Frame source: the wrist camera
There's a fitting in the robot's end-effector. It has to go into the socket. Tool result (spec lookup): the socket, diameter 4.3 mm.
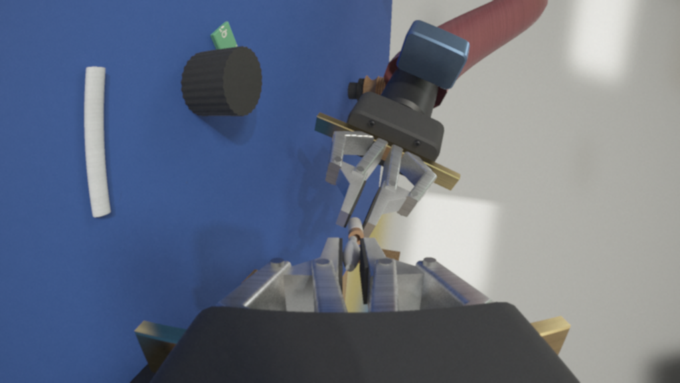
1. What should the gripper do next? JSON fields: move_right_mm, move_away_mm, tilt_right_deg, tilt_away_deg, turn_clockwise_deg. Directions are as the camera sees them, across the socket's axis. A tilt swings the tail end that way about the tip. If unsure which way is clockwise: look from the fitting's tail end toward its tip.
{"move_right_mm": 1.9, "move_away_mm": 1.9, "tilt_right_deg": 4, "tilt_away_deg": 1, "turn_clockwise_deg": 0}
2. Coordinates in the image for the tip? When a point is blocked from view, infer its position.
(352,239)
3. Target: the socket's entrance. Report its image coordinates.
(356,238)
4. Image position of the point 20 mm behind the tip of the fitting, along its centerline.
(351,256)
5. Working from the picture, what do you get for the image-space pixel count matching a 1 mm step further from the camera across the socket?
1.8
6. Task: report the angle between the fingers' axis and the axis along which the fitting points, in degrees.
3.9
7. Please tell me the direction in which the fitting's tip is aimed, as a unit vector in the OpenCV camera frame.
[0.07, -0.20, 0.98]
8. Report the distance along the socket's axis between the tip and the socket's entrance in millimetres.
6.4 mm
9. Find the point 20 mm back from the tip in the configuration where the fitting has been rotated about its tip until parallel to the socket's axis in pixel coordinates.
(354,256)
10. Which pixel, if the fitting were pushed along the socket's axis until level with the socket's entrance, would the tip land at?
(352,235)
